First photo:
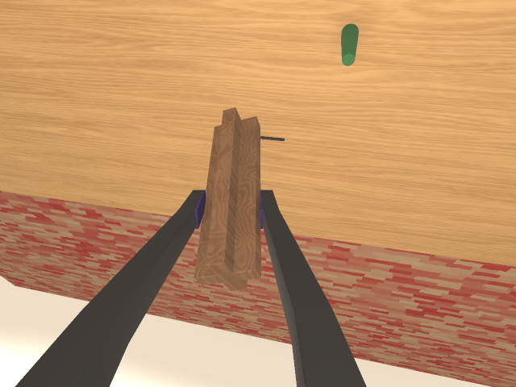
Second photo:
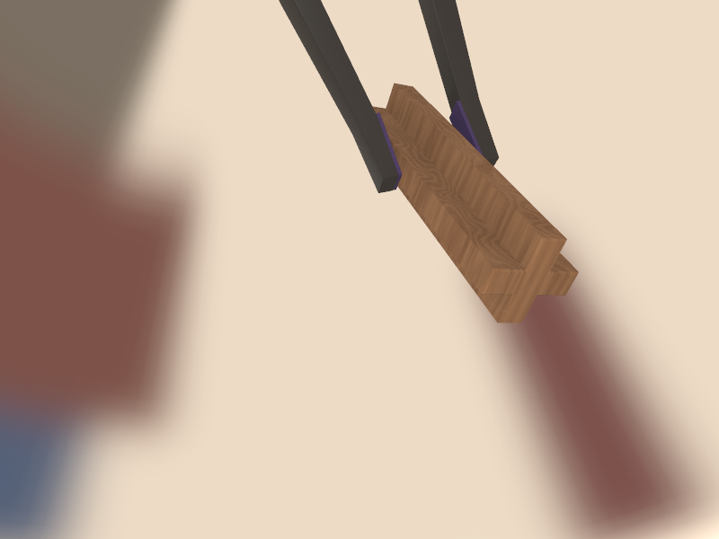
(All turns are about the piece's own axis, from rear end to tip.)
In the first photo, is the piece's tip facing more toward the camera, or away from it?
away
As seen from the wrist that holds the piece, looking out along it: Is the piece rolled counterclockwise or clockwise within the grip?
counterclockwise
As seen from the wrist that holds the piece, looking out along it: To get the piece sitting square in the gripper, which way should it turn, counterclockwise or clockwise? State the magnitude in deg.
17° clockwise
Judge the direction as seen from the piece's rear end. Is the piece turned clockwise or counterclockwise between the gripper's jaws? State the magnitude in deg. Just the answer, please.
17° counterclockwise
